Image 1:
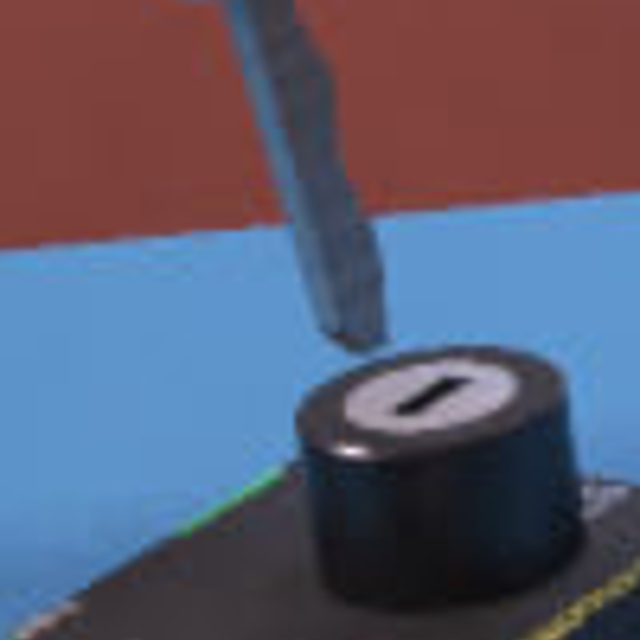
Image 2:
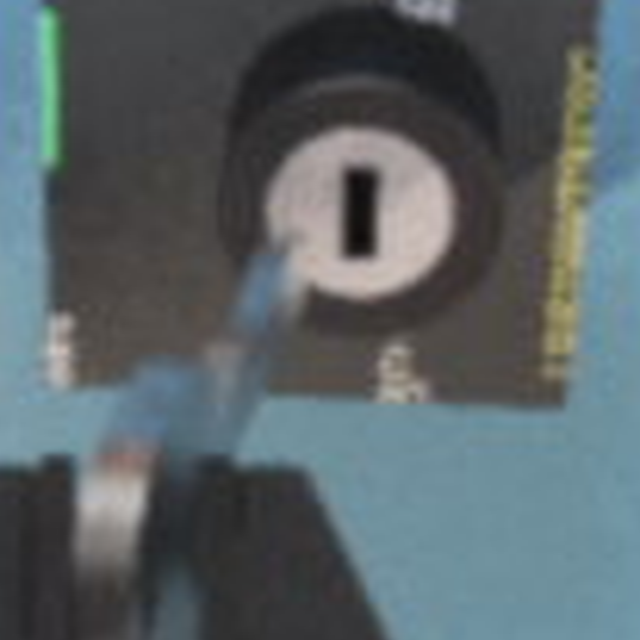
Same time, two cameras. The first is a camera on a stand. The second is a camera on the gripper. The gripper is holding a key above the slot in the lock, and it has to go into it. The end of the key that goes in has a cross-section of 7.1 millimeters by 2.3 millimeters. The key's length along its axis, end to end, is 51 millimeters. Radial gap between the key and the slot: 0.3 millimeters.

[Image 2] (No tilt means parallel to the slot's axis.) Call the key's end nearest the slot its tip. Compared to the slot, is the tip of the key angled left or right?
Right.

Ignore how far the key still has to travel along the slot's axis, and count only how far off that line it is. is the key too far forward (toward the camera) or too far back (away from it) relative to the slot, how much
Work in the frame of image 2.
too far back, 1.0 mm

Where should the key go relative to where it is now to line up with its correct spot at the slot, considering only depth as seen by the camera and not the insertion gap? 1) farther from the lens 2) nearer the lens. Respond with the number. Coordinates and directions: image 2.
2

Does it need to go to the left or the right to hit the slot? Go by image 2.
right
